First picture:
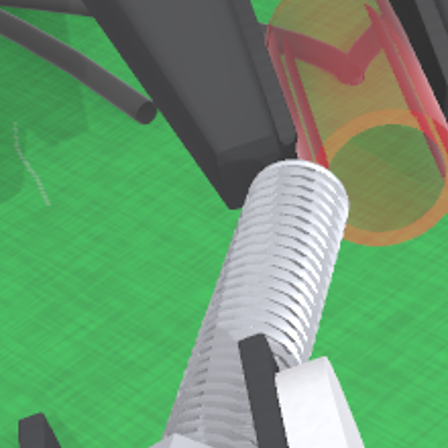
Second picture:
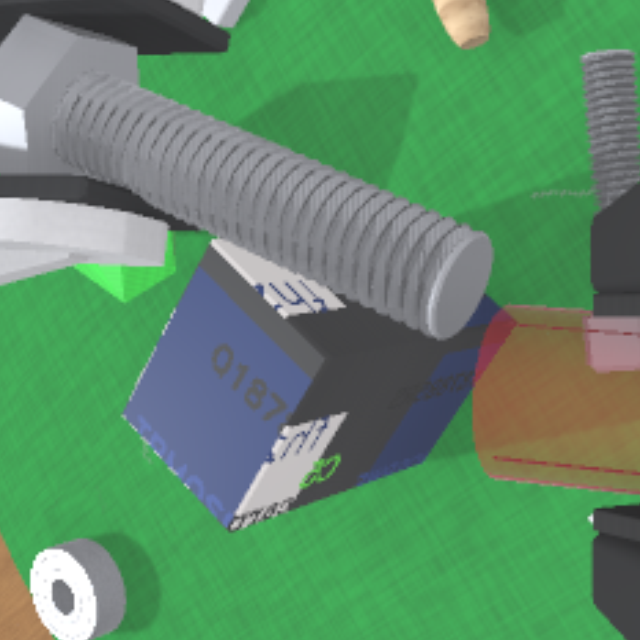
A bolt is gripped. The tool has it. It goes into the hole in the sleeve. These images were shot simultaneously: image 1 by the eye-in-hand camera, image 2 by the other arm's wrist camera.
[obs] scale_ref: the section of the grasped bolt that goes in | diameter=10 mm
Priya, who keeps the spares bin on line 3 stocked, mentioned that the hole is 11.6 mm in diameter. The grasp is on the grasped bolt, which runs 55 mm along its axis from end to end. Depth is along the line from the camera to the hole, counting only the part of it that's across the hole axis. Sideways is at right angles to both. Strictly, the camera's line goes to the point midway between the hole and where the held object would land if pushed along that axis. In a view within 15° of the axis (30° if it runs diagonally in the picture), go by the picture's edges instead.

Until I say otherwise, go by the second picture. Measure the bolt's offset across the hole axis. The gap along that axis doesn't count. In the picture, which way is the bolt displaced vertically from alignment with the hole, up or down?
Up
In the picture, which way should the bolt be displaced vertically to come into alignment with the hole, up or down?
Down
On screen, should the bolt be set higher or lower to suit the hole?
lower
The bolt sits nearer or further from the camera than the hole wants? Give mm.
Nearer, 2.6 mm.
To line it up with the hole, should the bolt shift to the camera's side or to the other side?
the other side
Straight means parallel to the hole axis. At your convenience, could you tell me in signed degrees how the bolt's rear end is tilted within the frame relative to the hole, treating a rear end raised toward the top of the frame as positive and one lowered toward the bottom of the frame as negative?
+18°
